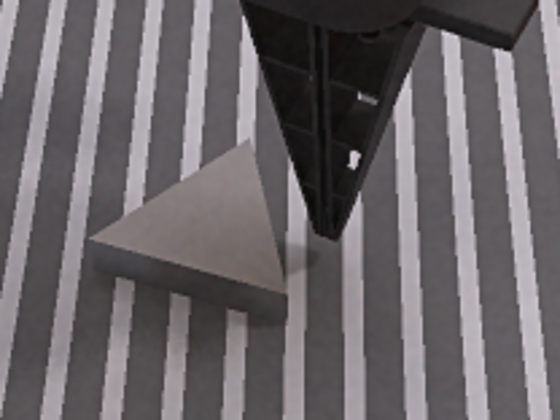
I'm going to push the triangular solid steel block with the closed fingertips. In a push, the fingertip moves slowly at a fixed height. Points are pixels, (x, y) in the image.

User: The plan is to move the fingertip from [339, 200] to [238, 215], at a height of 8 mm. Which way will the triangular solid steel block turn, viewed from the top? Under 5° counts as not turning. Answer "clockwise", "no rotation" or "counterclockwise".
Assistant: counterclockwise
